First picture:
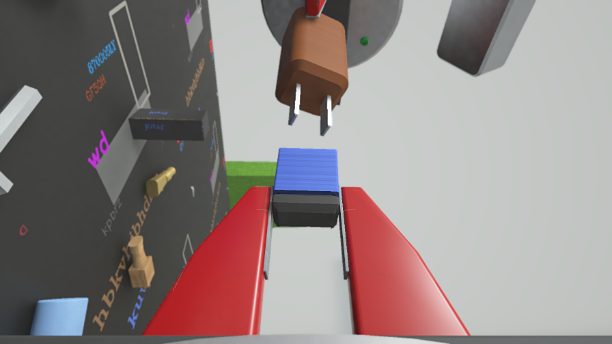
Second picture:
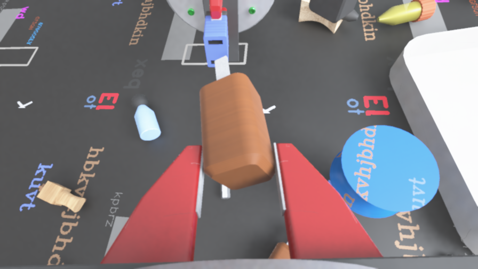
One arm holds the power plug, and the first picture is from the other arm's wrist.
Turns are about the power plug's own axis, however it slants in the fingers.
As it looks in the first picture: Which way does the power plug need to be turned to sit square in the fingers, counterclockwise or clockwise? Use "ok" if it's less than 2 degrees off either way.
Counterclockwise
